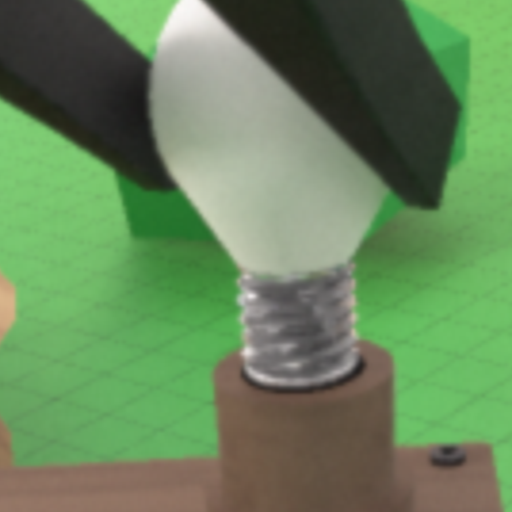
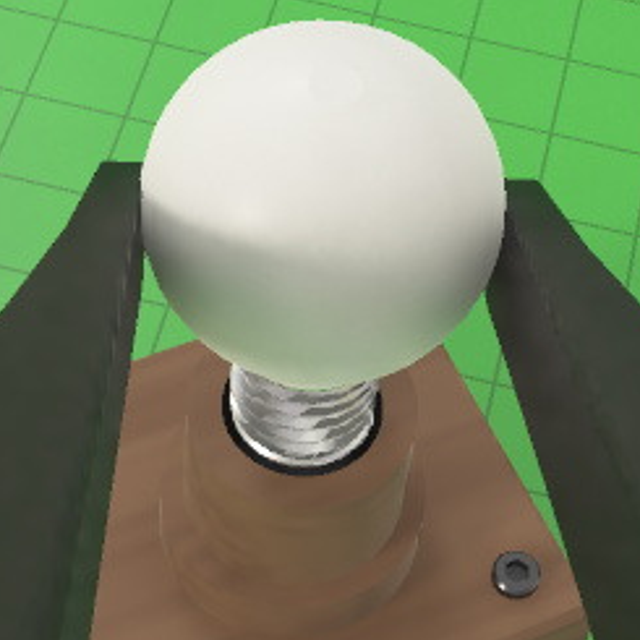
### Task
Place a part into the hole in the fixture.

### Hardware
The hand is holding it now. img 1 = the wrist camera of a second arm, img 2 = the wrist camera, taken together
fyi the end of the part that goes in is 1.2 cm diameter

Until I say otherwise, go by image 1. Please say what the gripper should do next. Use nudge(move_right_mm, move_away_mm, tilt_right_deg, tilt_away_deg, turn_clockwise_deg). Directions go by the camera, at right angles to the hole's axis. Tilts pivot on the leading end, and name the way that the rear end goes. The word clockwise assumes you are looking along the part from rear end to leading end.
nudge(0.2, 0.2, 0, 0, 0)
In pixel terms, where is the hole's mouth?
(302, 368)
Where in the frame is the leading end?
(300, 367)
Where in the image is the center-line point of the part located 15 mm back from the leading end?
(293, 223)
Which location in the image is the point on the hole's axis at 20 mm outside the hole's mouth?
(293, 173)
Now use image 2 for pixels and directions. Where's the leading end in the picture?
(301, 407)
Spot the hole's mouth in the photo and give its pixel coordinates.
(302, 406)
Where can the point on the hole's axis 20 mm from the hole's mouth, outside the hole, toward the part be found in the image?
(318, 262)
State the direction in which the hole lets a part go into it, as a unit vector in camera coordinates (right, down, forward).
[-0.10, 0.61, 0.79]
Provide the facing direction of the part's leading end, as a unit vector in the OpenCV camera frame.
[-0.10, 0.61, 0.79]
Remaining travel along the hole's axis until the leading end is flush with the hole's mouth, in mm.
0.2 mm
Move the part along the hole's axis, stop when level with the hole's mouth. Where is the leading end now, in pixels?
(301, 408)
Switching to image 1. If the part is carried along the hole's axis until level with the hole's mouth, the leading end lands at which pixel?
(301, 369)
